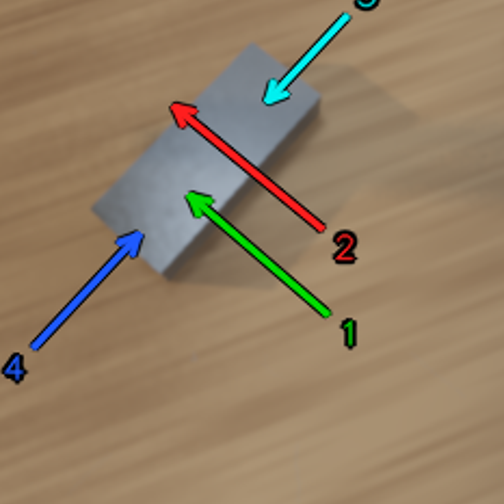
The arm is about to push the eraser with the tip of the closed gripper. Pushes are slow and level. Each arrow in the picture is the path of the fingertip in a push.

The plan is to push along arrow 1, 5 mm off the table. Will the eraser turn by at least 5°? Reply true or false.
true
